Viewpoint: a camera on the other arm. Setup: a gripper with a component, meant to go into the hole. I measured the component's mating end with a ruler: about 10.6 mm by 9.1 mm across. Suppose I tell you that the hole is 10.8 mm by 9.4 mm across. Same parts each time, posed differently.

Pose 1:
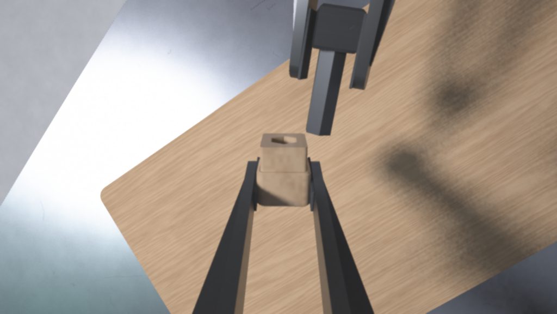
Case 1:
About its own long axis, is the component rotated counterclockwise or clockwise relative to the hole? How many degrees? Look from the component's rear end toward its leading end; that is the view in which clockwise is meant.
clockwise, 1°

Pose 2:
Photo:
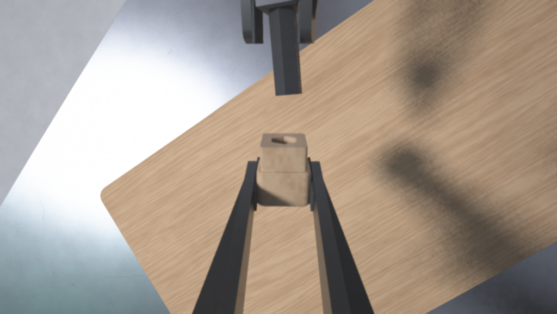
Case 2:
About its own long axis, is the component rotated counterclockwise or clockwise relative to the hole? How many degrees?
clockwise, 15°

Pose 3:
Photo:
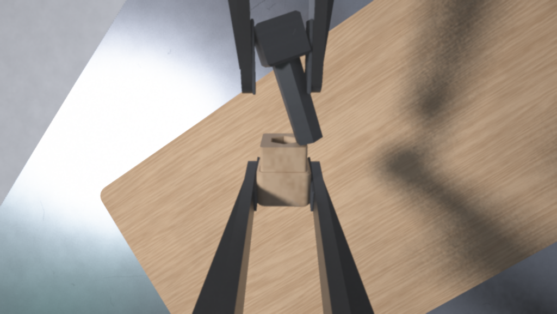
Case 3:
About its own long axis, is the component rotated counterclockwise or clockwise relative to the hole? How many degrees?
counterclockwise, 13°

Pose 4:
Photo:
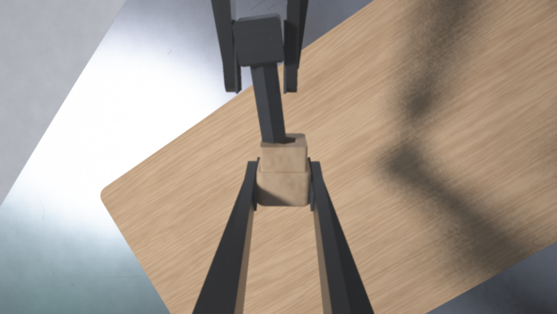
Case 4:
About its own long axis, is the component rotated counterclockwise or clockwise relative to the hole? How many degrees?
0°

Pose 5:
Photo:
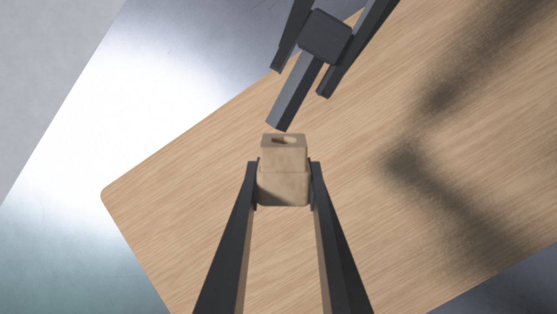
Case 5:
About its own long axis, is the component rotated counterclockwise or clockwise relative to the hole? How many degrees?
clockwise, 3°

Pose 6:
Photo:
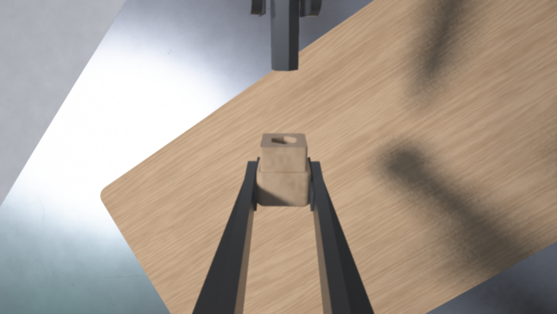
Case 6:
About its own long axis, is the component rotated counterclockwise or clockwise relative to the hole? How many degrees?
counterclockwise, 15°

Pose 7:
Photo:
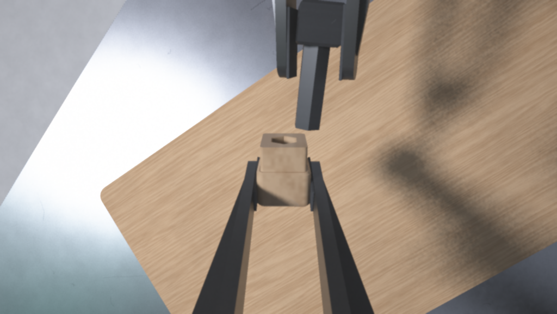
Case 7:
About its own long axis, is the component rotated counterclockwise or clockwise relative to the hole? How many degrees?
counterclockwise, 1°

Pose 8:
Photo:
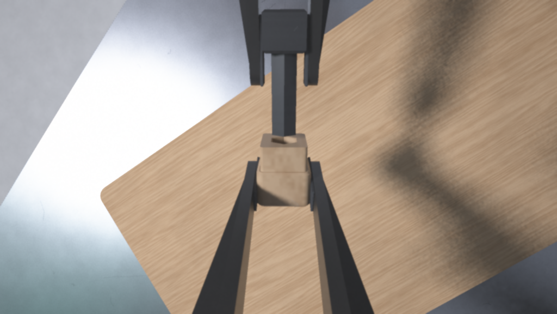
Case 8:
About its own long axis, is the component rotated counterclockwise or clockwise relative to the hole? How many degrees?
0°
